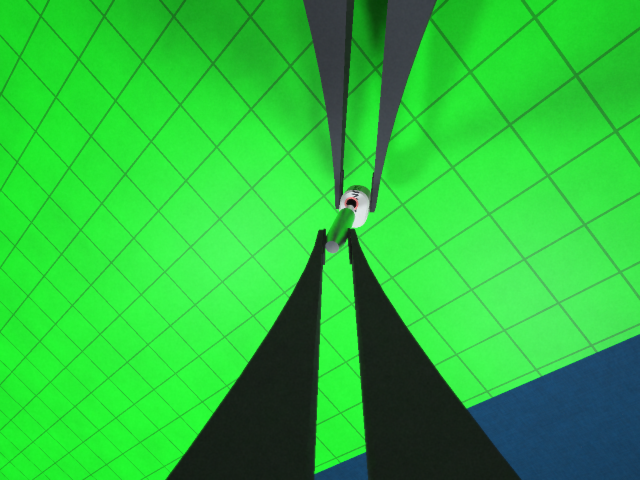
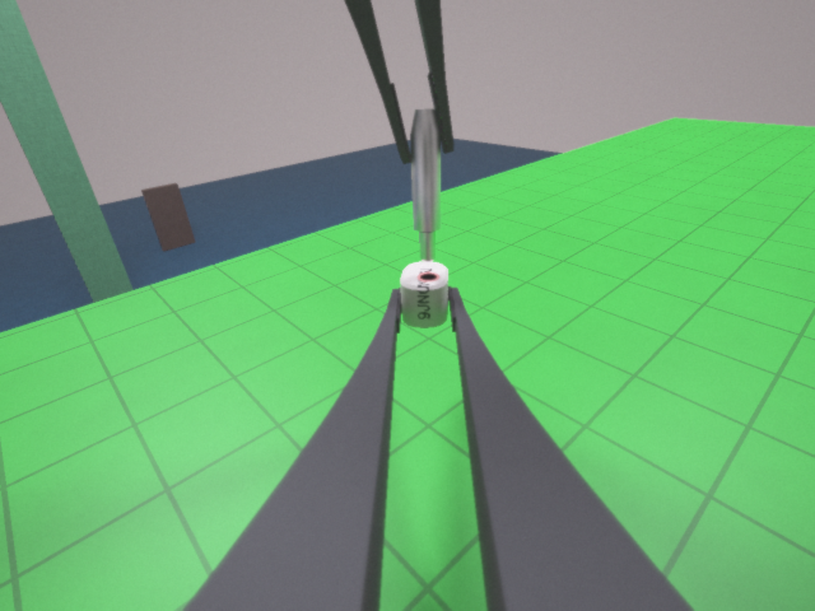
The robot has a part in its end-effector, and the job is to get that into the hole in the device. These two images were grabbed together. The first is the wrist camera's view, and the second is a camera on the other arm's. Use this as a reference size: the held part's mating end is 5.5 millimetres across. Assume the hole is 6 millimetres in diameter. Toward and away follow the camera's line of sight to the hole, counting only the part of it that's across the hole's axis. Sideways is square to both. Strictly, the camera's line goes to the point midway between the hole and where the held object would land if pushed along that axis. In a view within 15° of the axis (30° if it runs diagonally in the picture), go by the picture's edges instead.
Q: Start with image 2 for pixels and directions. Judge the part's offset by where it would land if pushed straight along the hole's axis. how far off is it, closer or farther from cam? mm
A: farther, 1 mm
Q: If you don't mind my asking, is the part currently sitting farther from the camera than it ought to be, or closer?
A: farther
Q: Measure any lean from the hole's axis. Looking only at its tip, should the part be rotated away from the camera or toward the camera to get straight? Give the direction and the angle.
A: Away from the camera, 5.8°
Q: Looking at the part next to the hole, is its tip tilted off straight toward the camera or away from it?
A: Its tip is tilted off toward the camera.
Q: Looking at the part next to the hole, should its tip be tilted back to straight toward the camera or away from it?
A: Its tip should be tilted back away from the camera.
